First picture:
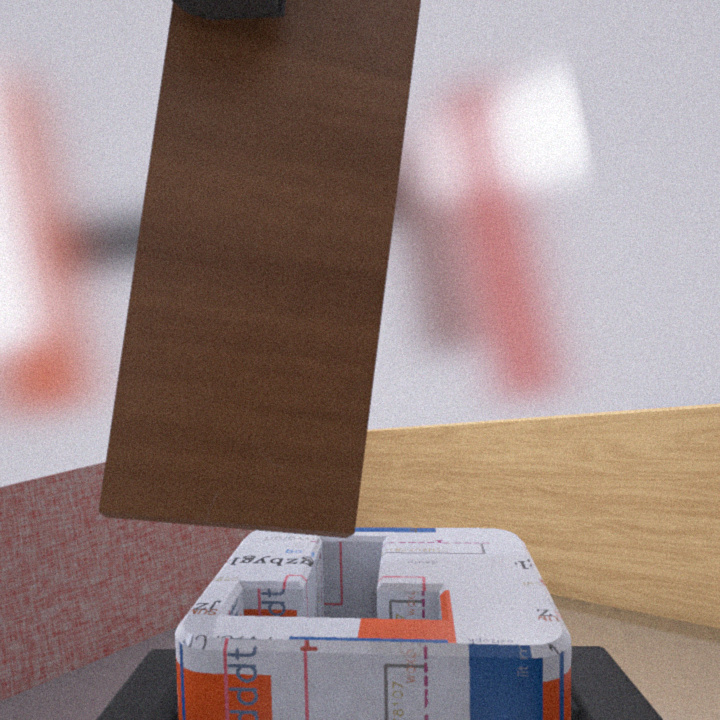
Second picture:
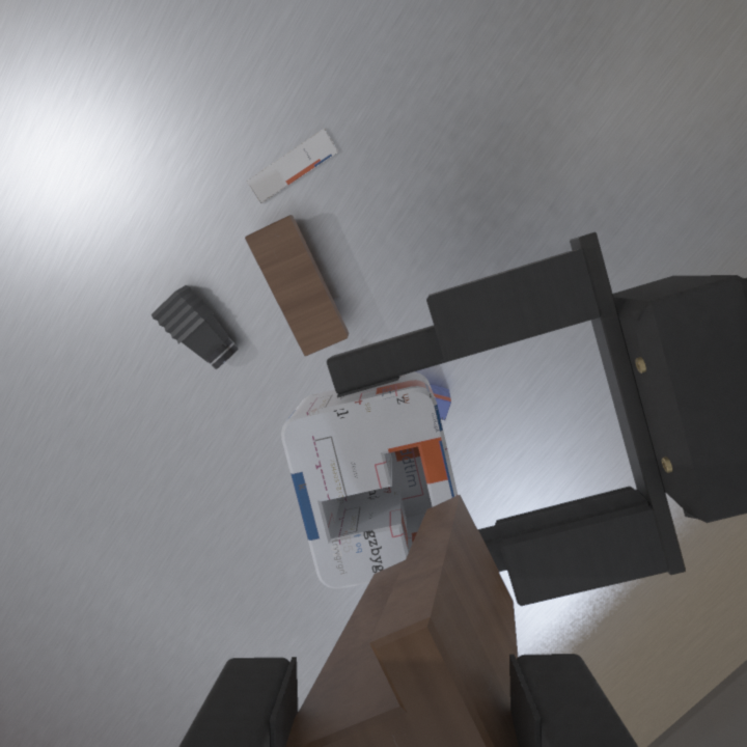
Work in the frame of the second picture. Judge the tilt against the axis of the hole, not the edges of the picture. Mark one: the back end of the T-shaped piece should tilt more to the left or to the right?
right
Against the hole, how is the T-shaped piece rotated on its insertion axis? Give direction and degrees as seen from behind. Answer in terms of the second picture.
Anticlockwise 14°
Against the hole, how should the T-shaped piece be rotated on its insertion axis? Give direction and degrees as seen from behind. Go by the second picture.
Clockwise 14°
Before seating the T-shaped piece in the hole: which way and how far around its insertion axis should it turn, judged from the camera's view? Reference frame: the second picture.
clockwise 14°
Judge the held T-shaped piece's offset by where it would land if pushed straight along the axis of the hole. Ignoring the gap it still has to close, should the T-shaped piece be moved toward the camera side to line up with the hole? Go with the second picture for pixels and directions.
Yes
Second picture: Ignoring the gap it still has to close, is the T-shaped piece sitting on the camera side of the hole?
No
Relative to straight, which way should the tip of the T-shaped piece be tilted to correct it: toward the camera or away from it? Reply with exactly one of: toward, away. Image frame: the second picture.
toward
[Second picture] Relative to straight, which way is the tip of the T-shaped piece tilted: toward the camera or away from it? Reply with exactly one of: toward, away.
away
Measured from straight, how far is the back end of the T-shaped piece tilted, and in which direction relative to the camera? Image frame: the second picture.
6°, toward the camera
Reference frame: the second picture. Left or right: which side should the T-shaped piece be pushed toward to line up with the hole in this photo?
left
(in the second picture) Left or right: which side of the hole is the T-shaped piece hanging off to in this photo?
right
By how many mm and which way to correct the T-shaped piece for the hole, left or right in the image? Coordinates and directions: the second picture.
17 mm left
